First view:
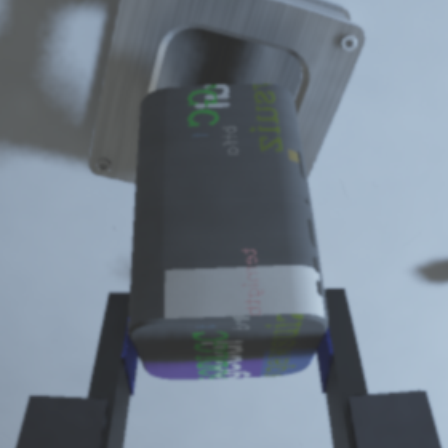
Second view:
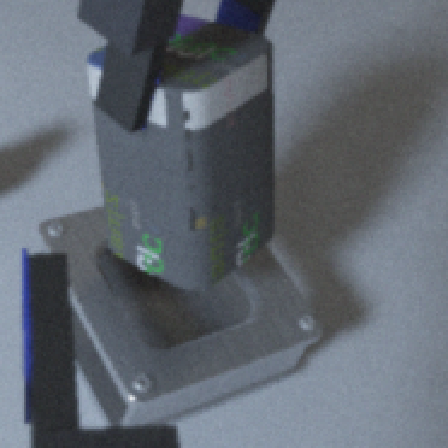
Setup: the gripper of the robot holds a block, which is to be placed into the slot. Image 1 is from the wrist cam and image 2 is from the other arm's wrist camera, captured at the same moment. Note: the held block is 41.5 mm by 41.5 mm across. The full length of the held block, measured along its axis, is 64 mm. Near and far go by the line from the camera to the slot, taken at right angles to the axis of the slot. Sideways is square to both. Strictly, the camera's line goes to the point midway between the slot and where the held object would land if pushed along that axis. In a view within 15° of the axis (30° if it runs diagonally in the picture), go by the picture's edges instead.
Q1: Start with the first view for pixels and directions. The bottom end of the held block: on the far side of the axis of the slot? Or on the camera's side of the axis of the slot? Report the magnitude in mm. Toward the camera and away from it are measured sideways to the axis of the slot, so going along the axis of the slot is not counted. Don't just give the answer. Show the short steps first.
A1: The first view: leading end at [218, 135], slot at [223, 104]
The second view: leading end at [191, 239], slot at [179, 279]
Let g be the gap along the axis, d the offset away from the first view's camera, and s the offset to the right in the first view
s ≈ -1.7 mm
In the first view it looks 8.9 mm out along the axis: 0.42 g + 0.91 d + 0.01 s = 8.9
In the second view it looks 12.9 mm out along the axis: 0.66 g + 0.34 d - 0.68 s = 12.9
Solving: g = 16.7 mm, d = 2.1 mm
=> Far side, 2.1 mm
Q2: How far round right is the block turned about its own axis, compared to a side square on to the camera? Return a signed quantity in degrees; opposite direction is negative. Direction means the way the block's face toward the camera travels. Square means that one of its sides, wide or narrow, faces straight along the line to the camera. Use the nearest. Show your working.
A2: Across its leading end, its midline runs from [148, 138] to [287, 133]
Square to the camera, that would run from [148, 139] to [287, 132]
So it's rolled about 1° right
=> 1
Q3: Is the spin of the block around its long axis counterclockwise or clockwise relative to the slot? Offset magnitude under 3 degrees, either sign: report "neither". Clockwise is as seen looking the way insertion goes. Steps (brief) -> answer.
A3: Across its leading end, its midline runs from [148, 138] to [287, 133]
Matched to the slot, that would run from [149, 124] to [283, 146]
So it's rolled about 17° counterclockwise
=> Counterclockwise
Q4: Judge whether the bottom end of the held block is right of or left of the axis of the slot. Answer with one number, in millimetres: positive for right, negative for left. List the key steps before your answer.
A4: Leading end at [218, 135], slot at [223, 104]
Gap along the axis ≈ 16.8 mm
Pushed straight in, it lands at [218, 110]
Its miss has a component of 5.5 px left
Scale that way ≈ 3.22 px/mm
Offset = 5.5 / 3.22 = 1.7 mm
=> -1.7
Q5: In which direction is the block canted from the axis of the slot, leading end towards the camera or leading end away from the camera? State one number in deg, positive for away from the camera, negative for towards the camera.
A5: -21
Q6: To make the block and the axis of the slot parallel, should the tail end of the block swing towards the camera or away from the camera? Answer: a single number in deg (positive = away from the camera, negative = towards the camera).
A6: -21
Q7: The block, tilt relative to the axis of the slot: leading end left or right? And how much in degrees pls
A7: Left, 2 degrees
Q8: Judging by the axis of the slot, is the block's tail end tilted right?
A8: Yes
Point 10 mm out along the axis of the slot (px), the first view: [223, 118]
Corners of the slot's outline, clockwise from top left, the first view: [172, 23], [311, 61], [267, 176], [141, 146]
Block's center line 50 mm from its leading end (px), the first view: [226, 296]
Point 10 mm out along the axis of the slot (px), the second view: [186, 260]
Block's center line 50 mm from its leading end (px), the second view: [183, 95]
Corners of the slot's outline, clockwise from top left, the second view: [92, 247], [201, 216], [265, 311], [152, 351]
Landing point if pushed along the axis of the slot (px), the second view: [178, 273]
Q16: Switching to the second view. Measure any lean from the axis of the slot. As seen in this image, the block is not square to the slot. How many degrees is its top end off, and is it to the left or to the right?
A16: 19 degrees, to the left
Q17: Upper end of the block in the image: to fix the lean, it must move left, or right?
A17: right
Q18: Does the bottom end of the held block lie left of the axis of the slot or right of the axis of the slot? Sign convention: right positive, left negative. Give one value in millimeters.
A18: -1.1
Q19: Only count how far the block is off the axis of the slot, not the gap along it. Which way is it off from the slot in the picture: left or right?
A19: Left
